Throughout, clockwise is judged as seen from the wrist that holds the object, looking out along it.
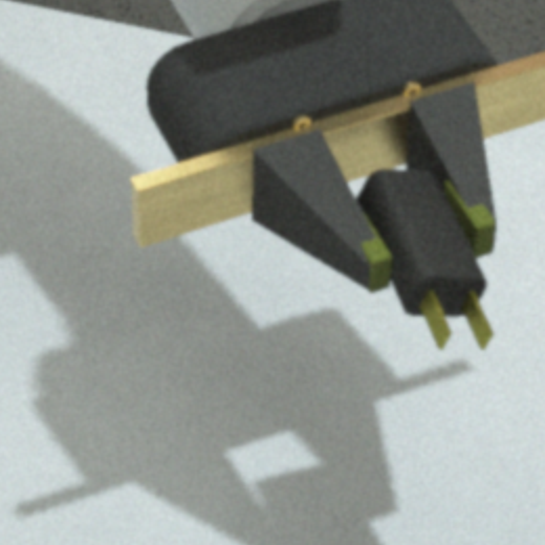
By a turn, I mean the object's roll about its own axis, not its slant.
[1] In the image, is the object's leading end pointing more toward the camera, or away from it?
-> toward
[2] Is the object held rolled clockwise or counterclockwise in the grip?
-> counterclockwise
